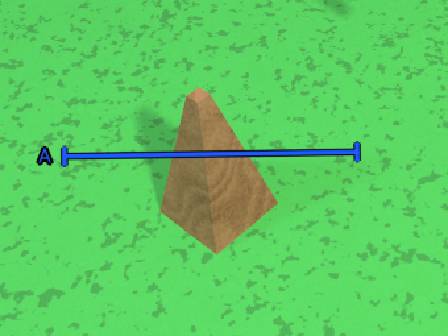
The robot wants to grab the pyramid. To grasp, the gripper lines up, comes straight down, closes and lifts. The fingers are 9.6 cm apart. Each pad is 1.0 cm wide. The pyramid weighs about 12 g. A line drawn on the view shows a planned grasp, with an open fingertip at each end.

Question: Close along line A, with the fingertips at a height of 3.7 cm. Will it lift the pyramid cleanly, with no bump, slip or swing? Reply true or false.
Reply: false
